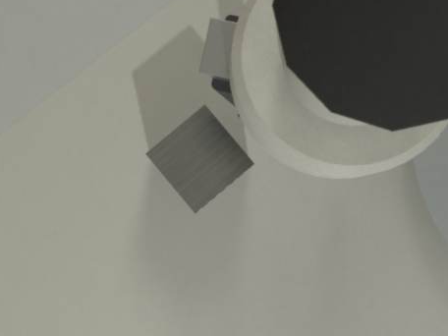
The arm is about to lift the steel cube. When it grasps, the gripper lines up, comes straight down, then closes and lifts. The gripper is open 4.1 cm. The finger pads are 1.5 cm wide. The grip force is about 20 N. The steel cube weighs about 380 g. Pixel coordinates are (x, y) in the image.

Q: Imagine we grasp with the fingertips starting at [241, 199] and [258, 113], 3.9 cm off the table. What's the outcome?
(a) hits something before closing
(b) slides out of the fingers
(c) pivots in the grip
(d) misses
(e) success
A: d
